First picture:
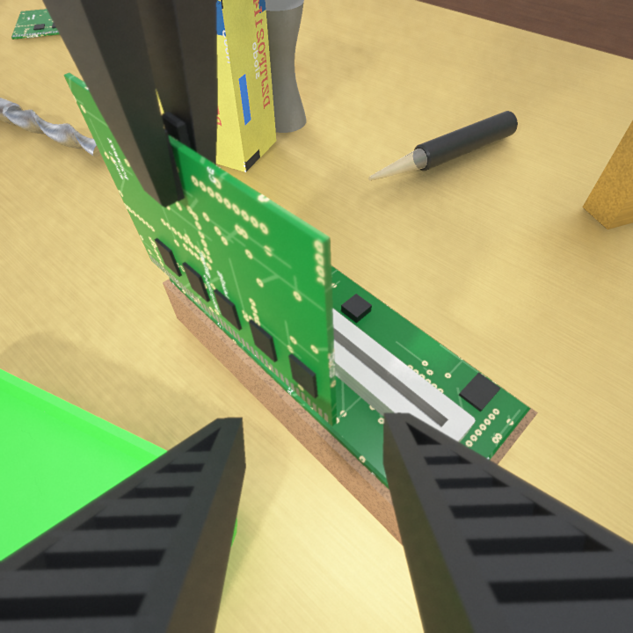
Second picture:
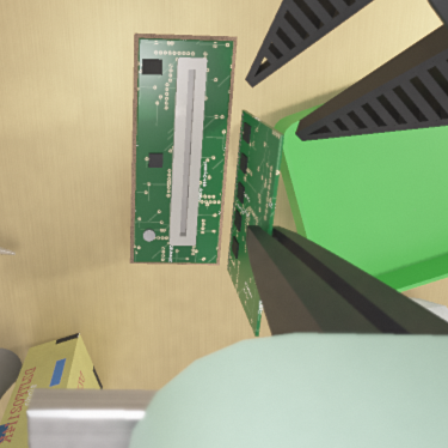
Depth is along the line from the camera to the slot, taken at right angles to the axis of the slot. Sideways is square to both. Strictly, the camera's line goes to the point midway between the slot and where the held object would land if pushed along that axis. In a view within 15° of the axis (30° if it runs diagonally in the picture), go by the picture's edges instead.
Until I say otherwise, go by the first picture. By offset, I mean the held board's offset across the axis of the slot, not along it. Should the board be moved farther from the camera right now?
Yes

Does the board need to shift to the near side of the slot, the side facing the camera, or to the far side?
far

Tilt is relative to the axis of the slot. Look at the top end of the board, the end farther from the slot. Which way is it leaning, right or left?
Left

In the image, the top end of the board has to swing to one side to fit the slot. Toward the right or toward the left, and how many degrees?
Toward the right, 2.7°

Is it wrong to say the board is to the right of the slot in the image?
Yes

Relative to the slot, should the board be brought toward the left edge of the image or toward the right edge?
It should be brought toward the right edge.

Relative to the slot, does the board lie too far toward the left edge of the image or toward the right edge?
It lies too far toward the left edge.
